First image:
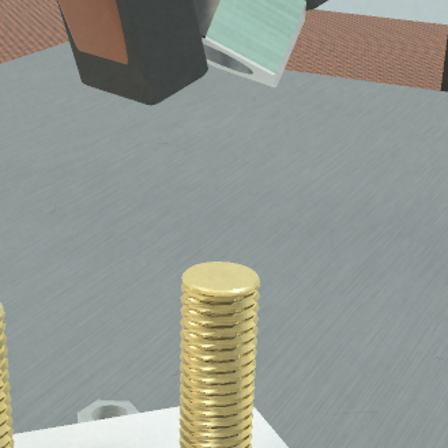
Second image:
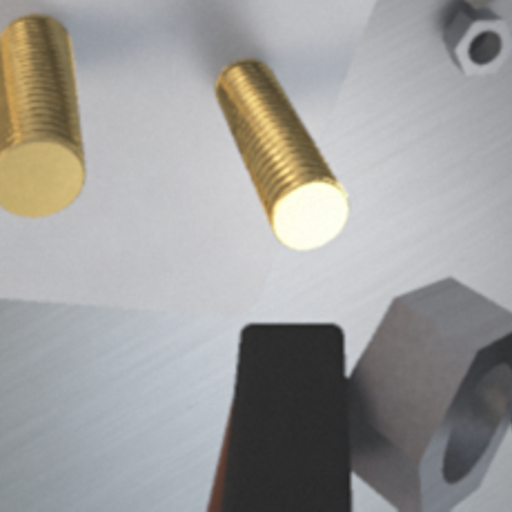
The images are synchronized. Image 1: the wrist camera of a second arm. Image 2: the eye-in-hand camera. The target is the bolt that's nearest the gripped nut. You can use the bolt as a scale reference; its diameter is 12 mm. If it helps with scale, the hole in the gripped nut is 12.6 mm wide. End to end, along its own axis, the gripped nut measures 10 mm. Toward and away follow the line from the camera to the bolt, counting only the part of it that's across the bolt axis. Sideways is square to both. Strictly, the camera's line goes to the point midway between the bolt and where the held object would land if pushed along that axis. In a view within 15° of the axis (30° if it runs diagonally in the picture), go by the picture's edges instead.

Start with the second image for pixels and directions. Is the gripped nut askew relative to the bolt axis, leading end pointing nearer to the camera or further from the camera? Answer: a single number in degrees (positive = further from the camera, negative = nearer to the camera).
-13
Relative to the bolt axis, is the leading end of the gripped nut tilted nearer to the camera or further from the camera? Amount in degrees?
nearer, 13 degrees
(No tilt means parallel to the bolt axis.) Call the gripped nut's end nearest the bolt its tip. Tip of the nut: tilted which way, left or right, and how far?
26° to the left
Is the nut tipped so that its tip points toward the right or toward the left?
Its tip points toward the left.
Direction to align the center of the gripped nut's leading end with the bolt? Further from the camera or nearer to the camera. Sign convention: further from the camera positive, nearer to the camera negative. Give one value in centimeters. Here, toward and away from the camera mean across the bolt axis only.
0.30
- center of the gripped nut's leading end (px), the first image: (211, 54)
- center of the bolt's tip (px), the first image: (220, 275)
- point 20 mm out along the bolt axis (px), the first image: (225, 142)
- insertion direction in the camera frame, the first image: [-0.04, 0.87, 0.49]
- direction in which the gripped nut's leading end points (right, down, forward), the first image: [-0.40, 0.91, 0.14]
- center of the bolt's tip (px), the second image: (311, 216)
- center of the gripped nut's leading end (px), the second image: (398, 366)
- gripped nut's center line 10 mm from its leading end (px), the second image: (477, 422)
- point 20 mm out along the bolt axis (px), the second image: (360, 314)
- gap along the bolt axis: 3.15 cm
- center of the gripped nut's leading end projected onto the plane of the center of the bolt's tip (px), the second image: (309, 198)
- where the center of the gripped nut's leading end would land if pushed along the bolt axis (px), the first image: (205, 269)
